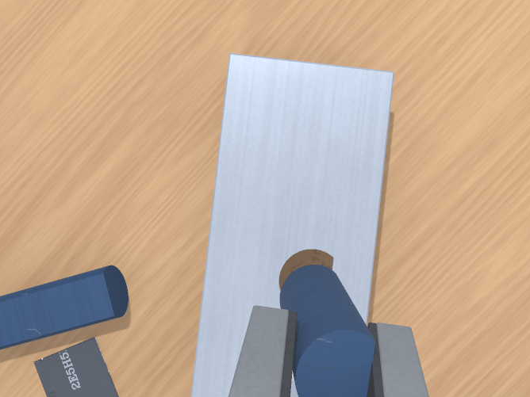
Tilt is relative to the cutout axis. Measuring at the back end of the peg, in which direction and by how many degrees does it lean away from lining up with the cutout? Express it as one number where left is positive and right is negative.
-5°
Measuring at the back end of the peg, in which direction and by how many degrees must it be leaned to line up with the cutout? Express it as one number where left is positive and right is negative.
+5°
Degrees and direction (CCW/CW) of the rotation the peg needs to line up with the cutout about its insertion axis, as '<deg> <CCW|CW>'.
2 CCW
